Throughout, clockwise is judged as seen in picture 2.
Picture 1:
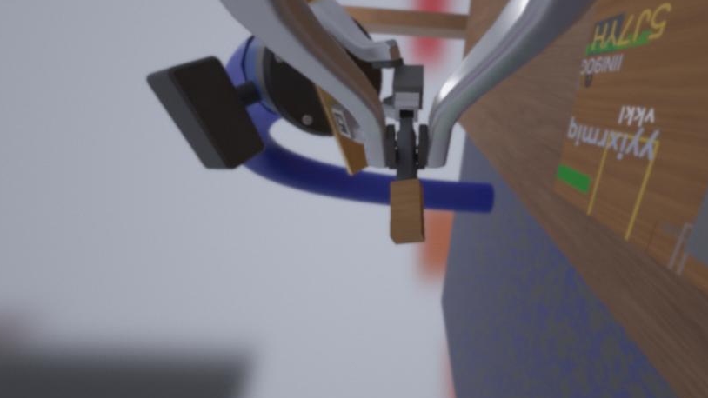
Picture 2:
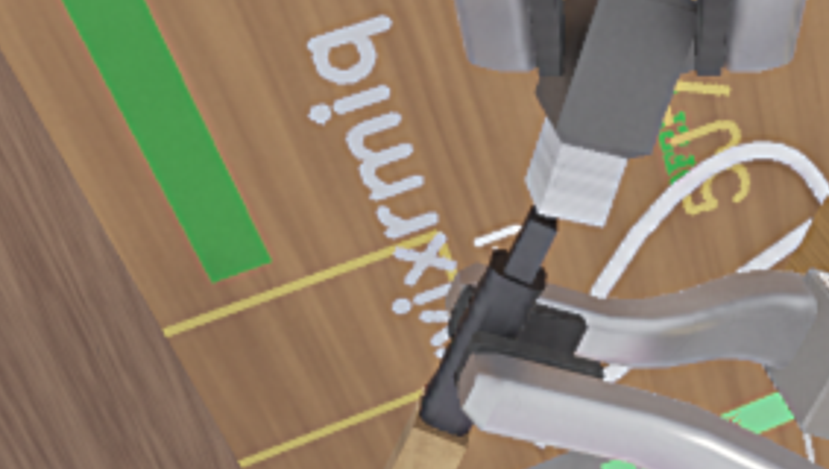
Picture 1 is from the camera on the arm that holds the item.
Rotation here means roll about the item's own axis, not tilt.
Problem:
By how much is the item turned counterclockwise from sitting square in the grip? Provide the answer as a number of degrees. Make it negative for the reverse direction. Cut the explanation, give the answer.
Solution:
-13
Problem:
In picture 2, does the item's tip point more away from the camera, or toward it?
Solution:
Toward
